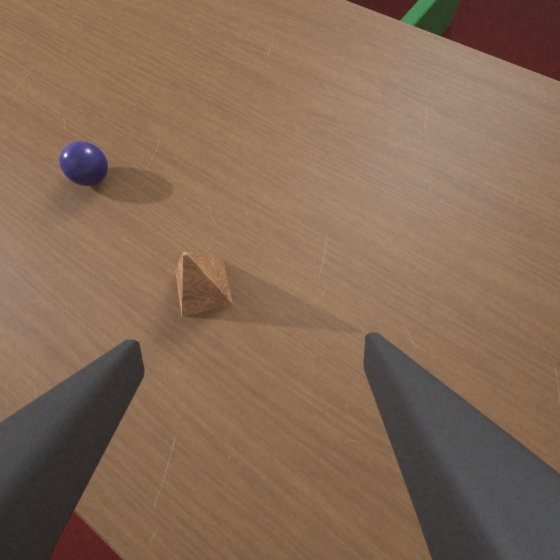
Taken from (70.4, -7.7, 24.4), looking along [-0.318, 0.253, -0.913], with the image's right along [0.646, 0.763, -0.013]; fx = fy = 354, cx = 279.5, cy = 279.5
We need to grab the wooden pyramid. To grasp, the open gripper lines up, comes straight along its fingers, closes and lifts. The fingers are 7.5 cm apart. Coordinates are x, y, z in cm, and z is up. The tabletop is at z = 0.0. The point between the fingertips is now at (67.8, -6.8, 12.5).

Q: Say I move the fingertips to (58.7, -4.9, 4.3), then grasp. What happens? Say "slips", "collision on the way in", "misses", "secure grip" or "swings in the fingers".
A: secure grip
